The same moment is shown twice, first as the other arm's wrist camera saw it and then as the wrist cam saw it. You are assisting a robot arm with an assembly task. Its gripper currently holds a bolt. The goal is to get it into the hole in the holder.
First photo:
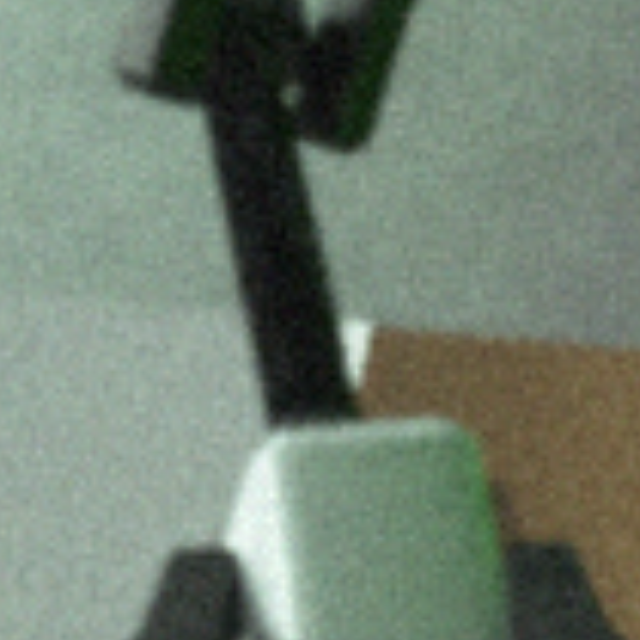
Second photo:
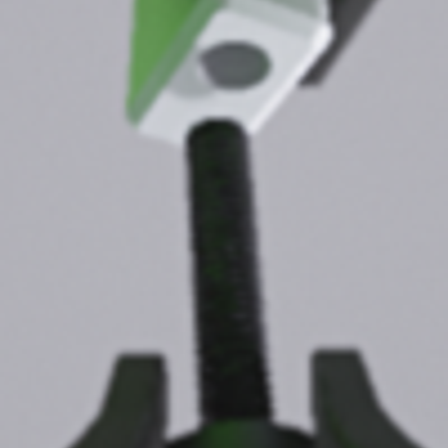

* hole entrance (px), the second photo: (234, 66)
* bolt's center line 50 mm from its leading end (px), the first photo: (230, 38)
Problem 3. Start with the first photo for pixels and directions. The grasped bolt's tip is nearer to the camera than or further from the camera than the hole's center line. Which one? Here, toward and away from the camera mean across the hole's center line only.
further
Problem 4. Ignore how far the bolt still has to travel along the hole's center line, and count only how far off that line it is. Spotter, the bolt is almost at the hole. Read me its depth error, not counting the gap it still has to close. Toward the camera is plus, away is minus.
-8 mm
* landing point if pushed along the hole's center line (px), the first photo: (326, 491)
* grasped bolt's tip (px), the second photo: (216, 134)
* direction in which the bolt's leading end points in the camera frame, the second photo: [-0.06, -0.80, 0.59]
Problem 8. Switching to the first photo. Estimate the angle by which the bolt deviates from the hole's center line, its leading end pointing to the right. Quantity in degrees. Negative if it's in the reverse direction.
4
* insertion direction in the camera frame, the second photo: [-0.01, -0.77, 0.64]
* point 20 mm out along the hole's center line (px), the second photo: (237, 176)
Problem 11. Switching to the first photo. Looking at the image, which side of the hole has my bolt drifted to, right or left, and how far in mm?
Left, 3 mm
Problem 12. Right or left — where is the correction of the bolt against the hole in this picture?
Right
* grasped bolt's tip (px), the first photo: (317, 433)
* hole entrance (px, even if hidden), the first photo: (353, 461)
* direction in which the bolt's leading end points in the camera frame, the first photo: [0.22, 0.86, -0.45]
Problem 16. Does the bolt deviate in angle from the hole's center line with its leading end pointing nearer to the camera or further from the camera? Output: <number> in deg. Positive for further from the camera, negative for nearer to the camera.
-1
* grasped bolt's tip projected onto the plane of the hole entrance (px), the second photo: (216, 103)
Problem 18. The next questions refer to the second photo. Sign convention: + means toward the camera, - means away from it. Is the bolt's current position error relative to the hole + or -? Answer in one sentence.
The error is -.
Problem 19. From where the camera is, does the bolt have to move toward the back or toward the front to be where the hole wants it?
front
